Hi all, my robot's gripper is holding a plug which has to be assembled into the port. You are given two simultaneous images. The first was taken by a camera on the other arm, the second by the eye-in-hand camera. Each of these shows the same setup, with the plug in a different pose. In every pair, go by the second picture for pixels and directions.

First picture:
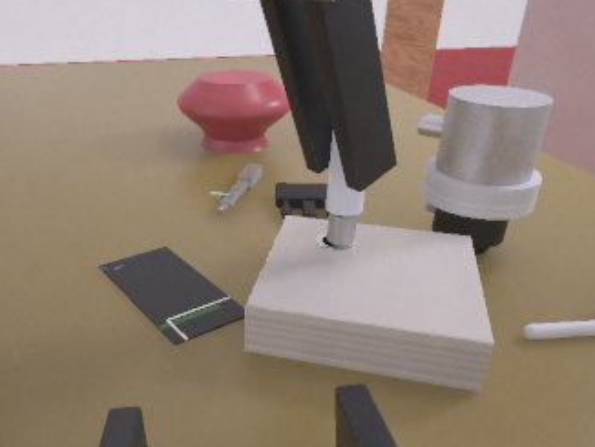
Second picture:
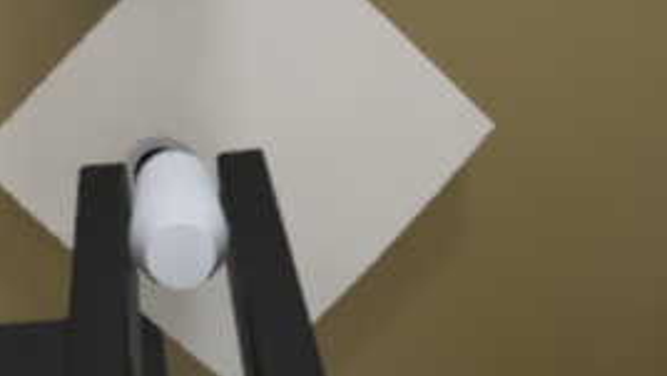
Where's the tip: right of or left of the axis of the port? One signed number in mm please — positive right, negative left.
+2
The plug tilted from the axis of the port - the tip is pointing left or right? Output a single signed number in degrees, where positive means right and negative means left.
0
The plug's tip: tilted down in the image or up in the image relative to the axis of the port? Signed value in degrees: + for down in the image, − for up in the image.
0
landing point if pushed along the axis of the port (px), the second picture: [172, 173]

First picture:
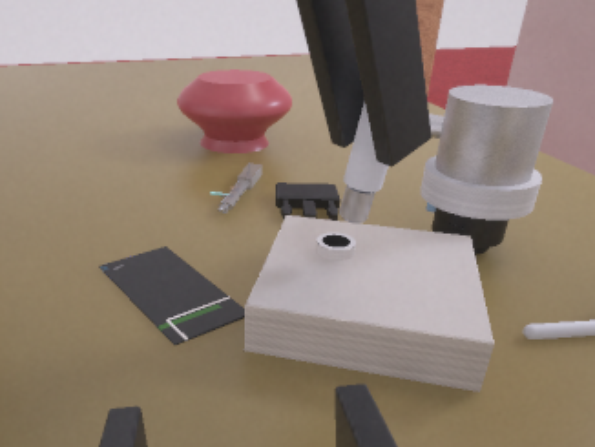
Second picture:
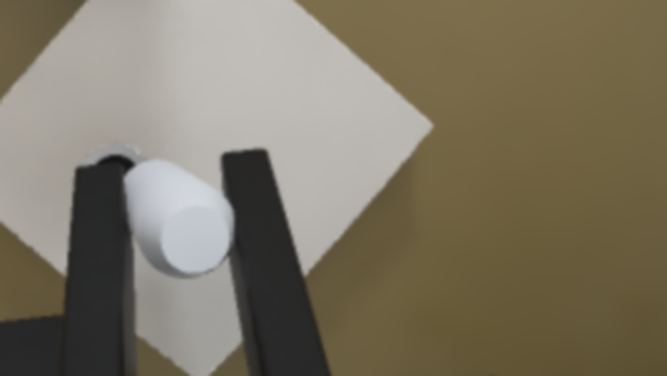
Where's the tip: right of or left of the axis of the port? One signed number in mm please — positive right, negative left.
+7
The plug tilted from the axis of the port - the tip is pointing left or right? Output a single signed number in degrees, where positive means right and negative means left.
-7
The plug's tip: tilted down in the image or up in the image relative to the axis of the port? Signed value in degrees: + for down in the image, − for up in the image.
+5
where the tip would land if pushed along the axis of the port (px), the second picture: [148, 176]
